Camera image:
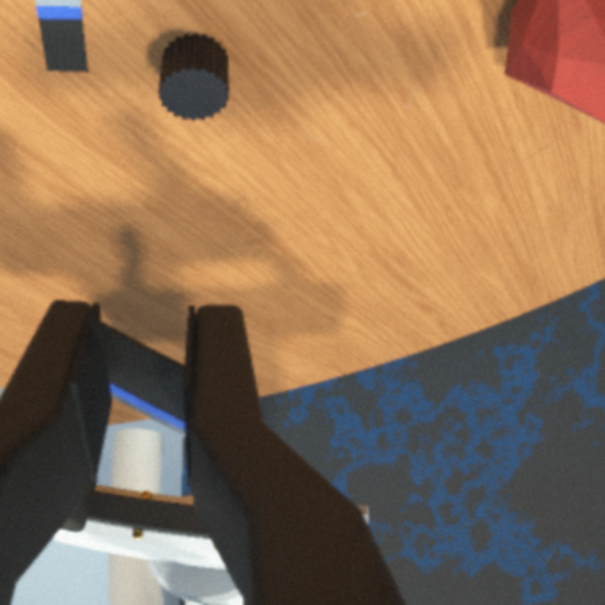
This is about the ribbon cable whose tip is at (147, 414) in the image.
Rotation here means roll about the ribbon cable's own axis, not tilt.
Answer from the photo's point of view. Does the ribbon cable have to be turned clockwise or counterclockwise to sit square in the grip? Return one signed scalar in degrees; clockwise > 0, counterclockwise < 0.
-27
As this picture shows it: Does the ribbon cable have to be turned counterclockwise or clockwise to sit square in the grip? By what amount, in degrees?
Counterclockwise, 27°
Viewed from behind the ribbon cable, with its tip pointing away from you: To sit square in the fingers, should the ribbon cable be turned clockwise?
No
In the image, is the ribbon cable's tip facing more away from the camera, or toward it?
Away
